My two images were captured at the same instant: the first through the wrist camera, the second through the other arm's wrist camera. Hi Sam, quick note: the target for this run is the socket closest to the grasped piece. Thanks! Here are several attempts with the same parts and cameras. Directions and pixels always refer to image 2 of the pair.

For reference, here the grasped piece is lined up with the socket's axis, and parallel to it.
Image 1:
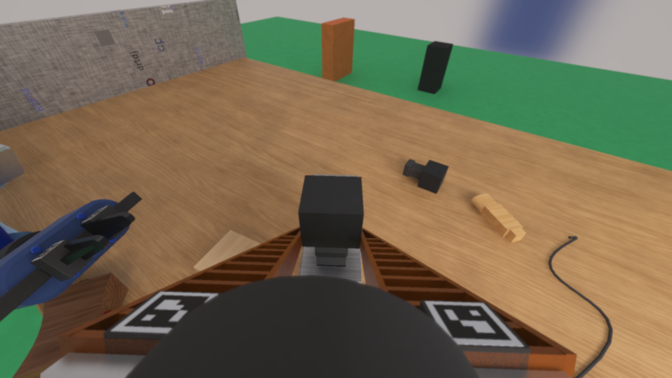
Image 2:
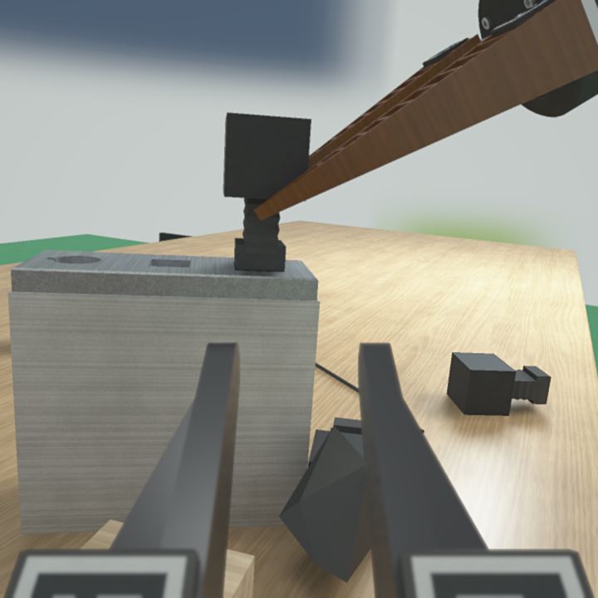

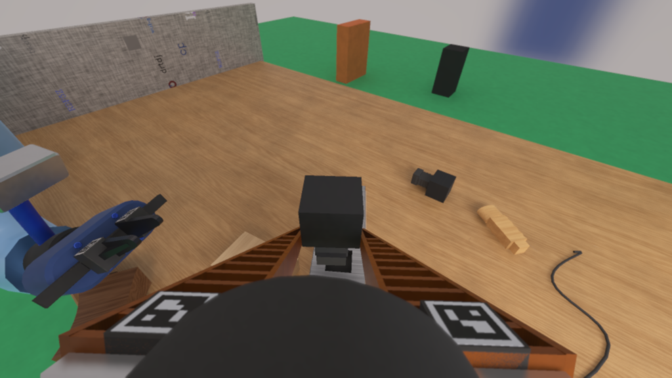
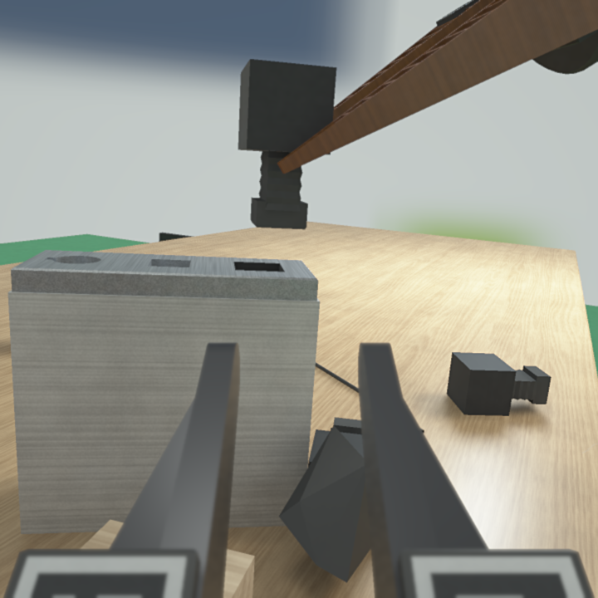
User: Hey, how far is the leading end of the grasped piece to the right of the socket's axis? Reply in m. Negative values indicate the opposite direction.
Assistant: 0.0067

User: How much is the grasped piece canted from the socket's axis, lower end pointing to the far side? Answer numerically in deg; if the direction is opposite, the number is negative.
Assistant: 0

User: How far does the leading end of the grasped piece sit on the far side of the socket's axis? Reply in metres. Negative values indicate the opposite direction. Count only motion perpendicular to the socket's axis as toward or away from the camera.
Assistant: -0.0045

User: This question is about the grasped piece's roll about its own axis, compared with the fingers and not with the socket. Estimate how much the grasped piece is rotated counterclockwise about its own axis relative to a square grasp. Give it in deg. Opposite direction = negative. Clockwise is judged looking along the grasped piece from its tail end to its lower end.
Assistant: 0
